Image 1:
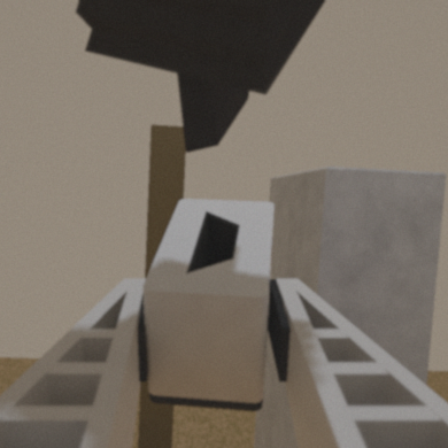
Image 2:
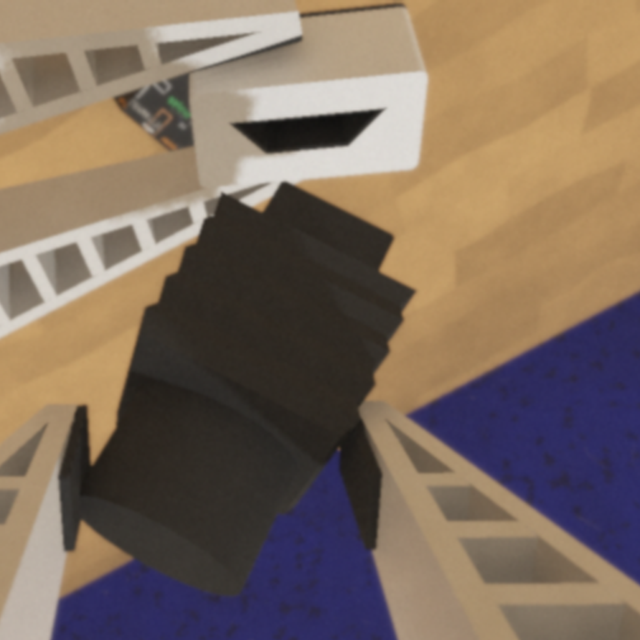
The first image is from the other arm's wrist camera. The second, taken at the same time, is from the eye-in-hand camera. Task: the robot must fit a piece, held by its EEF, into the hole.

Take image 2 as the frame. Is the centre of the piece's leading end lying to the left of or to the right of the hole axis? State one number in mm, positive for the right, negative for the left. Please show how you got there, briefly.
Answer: Leading end at (334, 215), hole at (307, 133)
Gap along the axis ≈ 22.6 mm
Pushed straight in, it lands at (322, 135)
Its miss has a component of 14.3 px to the right
Scale that way ≈ 5.51 px/mm
Offset = 14.3 / 5.51 = 2.6 mm
Final answer: 2.6
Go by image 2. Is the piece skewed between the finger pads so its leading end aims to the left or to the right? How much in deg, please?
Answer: 26 degrees right
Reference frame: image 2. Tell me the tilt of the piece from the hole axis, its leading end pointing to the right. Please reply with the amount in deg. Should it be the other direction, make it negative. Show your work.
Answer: Leading end at (334, 215)
50 mm back along its center line: (213, 438)
If it were straight, that would be at (374, 458)
The difference has a component of 156.5 px to the left
At about 7.27 px/mm, that's 156.5 / 7.27 = 21.5 mm
Its rear end leans asin(21.5 / 50) = 25° that way, so its leading end points to the right
Final answer: 25
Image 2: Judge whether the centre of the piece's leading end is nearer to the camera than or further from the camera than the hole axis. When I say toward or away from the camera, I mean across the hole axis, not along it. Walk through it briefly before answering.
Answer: Image 2: leading end at (334, 215), hole at (307, 133)
Image 1: leading end at (222, 119), hole at (217, 240)
Let g be the gap along the axis, d the offset away from image 2's camera, and s the offset to the right in image 2
s ≈ 2.6 mm
In image 2 it looks 14.1 mm out along the axis: 0.59 g + 0.81 d - 0.01 s = 14.1
In image 1 it looks 21.6 mm out along the axis: 0.91 g + 0.01 d + 0.42 s = 21.6
Solving: g = 22.5 mm, d = 1.0 mm
Final answer: further
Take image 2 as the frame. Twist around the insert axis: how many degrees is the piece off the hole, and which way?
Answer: 19°, clockwise
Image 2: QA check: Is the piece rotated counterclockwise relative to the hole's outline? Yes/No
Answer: No
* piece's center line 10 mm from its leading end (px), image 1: (220, 71)
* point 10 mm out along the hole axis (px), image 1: (217, 190)
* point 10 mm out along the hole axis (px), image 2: (312, 167)
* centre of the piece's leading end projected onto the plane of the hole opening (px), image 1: (221, 234)
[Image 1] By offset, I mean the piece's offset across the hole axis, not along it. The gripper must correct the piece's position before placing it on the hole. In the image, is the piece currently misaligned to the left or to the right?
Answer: To the right
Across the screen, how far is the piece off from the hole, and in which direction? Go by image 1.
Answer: 1.0 mm to the right
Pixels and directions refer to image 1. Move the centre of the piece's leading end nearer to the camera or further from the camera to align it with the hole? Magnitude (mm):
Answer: 2.6 mm nearer
